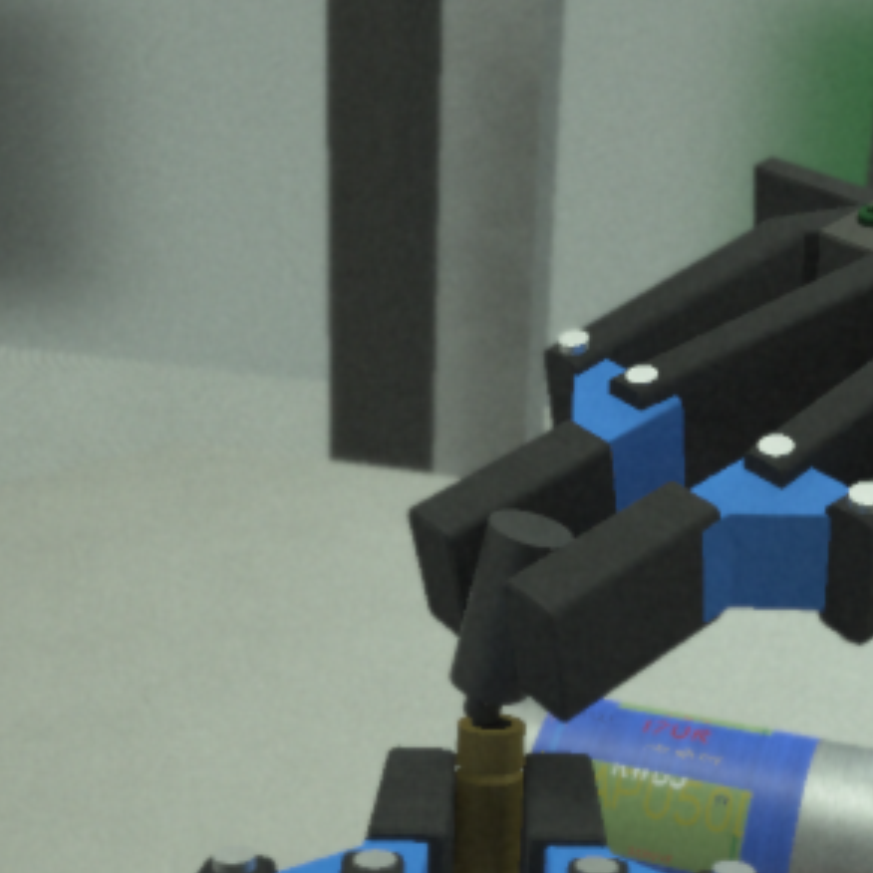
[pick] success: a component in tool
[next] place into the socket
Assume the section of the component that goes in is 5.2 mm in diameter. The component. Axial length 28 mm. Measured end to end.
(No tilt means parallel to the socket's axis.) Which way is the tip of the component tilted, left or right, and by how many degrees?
Left, 11 degrees
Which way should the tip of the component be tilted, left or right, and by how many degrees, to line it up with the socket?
Right, 11 degrees
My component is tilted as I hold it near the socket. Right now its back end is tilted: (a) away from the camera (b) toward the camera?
b
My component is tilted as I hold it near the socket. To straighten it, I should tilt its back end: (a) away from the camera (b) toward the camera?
a
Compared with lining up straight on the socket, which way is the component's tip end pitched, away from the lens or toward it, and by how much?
Away from the lens, 13°
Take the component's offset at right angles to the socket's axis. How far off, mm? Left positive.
1.5 mm
